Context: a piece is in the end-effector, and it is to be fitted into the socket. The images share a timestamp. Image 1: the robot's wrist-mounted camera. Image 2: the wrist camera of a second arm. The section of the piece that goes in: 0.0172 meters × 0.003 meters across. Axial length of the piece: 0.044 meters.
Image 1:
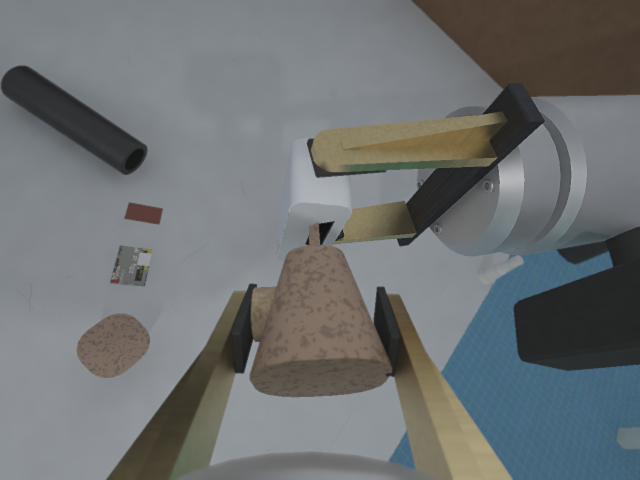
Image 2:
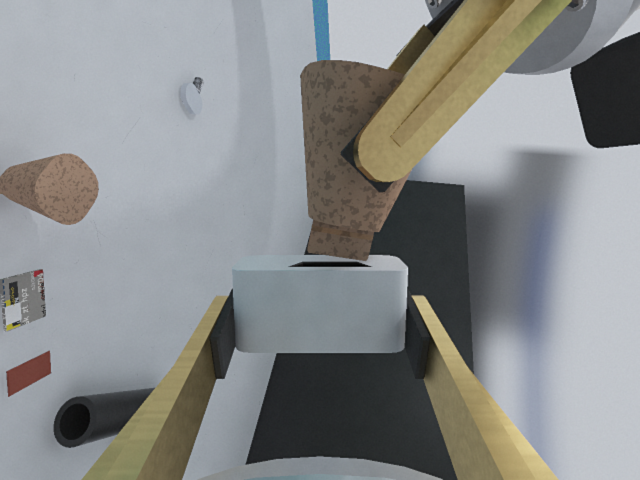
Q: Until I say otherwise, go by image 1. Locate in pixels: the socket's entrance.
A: [317, 235]
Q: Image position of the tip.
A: [313, 238]
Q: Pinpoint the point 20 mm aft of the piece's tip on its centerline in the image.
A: [316, 294]
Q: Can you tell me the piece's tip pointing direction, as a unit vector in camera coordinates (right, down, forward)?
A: [-0.05, -0.81, 0.58]
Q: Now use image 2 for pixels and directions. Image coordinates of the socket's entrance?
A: [329, 264]
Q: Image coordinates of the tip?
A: [336, 255]
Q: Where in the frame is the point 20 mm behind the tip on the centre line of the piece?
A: [351, 183]
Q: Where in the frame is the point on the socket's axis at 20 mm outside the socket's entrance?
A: [330, 189]
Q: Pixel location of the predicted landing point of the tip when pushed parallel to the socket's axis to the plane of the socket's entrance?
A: [336, 262]
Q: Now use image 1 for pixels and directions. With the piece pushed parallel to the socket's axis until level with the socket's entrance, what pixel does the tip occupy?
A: [313, 232]
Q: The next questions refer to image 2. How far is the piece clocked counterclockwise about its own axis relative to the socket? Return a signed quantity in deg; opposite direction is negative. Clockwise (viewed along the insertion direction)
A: +11.4
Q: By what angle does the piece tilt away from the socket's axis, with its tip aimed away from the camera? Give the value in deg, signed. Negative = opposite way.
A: -0.5
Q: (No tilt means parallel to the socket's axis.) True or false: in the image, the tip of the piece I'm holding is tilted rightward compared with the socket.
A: False
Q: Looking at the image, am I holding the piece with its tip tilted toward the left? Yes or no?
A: Yes
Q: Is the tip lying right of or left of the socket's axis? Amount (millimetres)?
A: 2 mm right
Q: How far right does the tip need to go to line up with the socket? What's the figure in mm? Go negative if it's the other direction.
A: -2
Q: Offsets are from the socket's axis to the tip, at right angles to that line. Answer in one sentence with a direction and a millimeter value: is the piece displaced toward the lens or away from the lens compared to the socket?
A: It is displaced 2 mm away from the lens.
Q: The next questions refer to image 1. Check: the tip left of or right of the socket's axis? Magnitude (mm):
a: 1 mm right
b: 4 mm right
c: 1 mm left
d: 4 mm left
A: c
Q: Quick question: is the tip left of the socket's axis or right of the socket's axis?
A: Left
